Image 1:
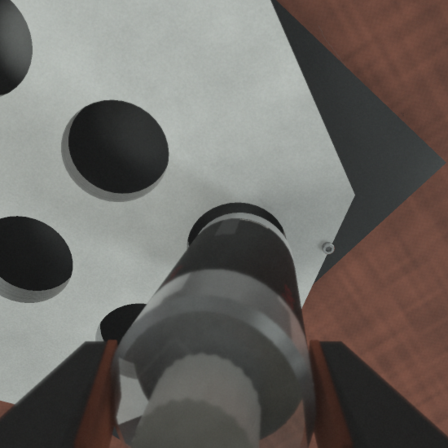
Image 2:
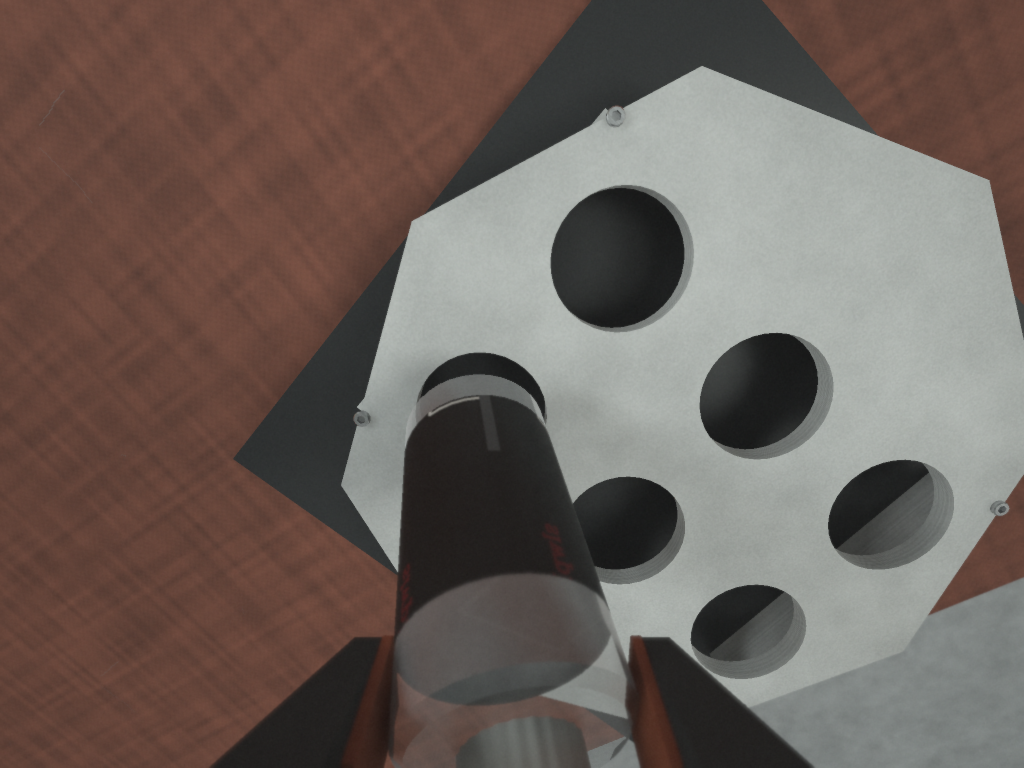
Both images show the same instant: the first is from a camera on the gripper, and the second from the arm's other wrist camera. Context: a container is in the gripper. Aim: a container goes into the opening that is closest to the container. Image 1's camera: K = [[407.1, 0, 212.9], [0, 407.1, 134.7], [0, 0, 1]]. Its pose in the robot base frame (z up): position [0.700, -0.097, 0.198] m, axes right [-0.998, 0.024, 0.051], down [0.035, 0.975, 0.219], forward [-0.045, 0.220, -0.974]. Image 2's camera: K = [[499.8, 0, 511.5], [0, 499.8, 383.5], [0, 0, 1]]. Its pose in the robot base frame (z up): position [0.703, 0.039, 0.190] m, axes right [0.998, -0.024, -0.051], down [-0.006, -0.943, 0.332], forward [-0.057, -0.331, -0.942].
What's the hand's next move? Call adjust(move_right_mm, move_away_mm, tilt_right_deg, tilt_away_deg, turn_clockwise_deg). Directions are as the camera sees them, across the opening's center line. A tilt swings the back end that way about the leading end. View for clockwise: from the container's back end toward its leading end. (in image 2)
adjust(1.0, -0.4, -11, -14, 0)

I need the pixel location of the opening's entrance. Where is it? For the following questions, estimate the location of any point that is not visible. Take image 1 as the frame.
(236, 248)

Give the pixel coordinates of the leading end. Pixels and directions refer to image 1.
(241, 262)

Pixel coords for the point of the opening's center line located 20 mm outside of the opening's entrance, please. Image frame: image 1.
(240, 280)

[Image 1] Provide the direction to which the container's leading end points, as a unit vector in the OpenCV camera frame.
[0.15, -0.01, 0.99]

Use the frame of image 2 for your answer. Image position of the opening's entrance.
(481, 416)

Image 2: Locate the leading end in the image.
(475, 429)

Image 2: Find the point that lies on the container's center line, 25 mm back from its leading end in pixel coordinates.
(484, 492)

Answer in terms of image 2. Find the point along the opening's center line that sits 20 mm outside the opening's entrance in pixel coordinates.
(476, 442)

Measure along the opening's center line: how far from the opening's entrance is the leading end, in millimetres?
10 mm

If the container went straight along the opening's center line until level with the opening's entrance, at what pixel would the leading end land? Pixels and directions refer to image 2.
(477, 417)

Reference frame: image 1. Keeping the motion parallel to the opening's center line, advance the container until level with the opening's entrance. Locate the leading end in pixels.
(239, 247)

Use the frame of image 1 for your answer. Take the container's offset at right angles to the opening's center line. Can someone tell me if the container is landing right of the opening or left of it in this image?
It's landing right of it.

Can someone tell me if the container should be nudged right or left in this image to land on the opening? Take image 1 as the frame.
It should be nudged left.

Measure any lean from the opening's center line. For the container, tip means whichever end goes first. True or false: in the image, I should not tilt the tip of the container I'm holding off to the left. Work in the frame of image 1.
False
